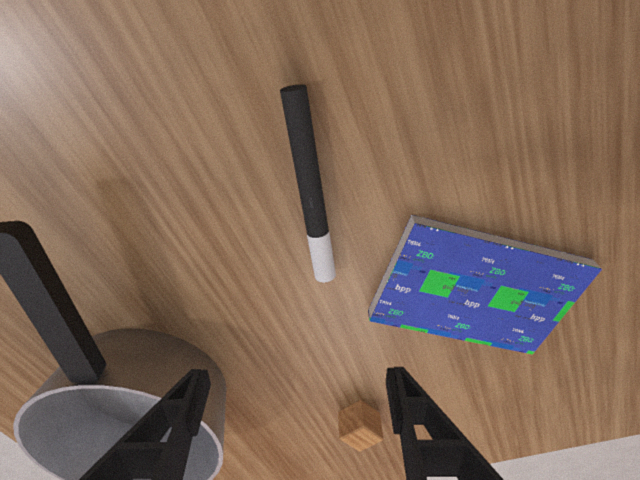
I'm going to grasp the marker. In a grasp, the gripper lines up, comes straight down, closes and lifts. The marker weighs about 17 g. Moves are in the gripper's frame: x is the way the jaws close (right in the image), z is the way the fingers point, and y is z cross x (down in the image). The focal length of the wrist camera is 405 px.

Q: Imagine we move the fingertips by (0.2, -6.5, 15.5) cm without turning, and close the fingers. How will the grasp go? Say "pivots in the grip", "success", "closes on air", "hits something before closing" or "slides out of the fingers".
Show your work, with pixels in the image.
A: Open fingertips: (254, 86) and (361, 84)
Their height above the table: 0.5 cm
Way in: clear.
The fingers overlap it by 1.1 cm from their tips.
Width at the pads: 1.5 cm
Once gripped, the pads press on it head-on.
Weight: about 17 g
Center of mass: (311, 195), 6.9 cm horizontally from the middle of where it's gripped
The pads can hold that.
Answer: success
